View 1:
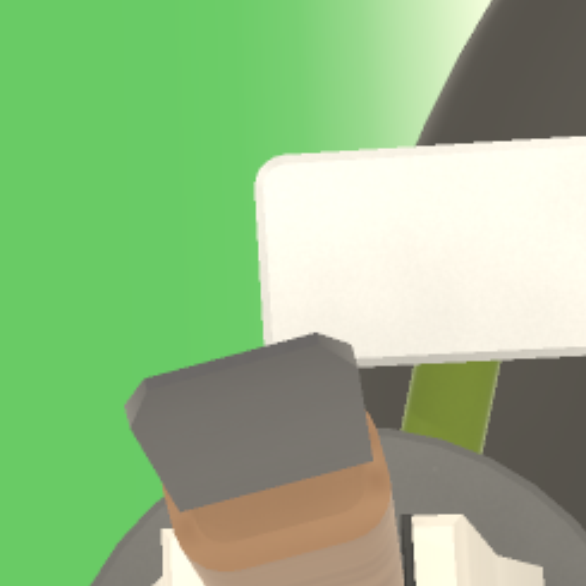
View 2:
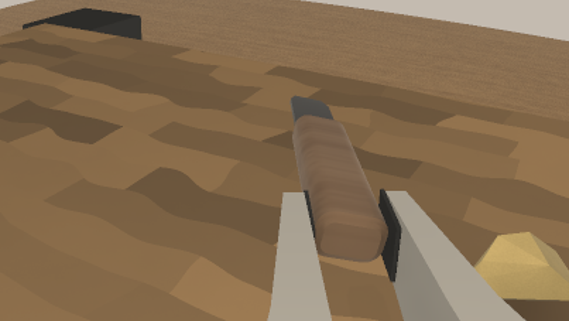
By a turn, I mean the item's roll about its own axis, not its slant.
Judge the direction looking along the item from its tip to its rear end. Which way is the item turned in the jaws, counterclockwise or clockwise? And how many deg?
12 degrees counterclockwise
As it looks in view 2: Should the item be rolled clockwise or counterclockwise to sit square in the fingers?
counterclockwise
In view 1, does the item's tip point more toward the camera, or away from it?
toward
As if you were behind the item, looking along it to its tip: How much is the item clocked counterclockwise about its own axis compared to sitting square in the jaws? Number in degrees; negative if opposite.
-12
